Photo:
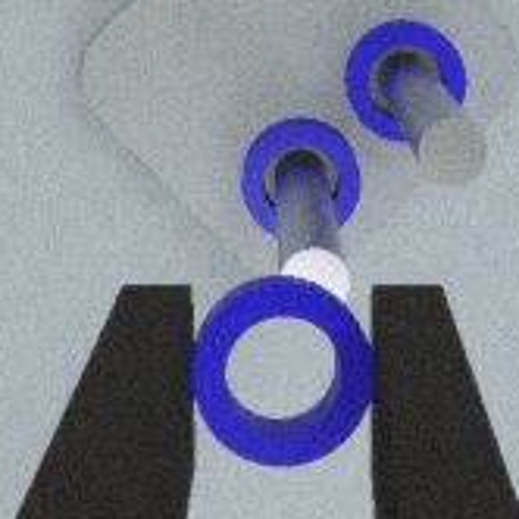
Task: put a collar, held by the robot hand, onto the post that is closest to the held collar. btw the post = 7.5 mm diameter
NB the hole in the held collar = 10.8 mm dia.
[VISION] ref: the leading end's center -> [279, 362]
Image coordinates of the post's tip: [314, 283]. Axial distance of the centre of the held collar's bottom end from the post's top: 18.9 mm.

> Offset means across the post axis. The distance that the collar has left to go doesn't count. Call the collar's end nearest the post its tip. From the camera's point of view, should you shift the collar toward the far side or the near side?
The near side
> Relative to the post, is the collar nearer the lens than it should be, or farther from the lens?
Farther
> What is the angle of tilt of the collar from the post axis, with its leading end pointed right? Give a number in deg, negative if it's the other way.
-3
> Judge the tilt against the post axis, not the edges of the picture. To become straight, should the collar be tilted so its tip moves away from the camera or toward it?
It should be tilted so its tip moves toward the camera.
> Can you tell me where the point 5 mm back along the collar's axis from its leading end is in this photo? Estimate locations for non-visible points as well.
[282, 372]
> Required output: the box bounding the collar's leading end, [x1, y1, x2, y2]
[192, 275, 365, 449]
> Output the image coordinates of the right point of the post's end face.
[349, 279]
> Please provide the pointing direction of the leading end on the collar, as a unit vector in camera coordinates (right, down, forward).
[-0.08, 0.03, 1.00]
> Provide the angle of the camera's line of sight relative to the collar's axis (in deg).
11°
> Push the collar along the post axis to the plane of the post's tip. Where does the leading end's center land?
[277, 309]
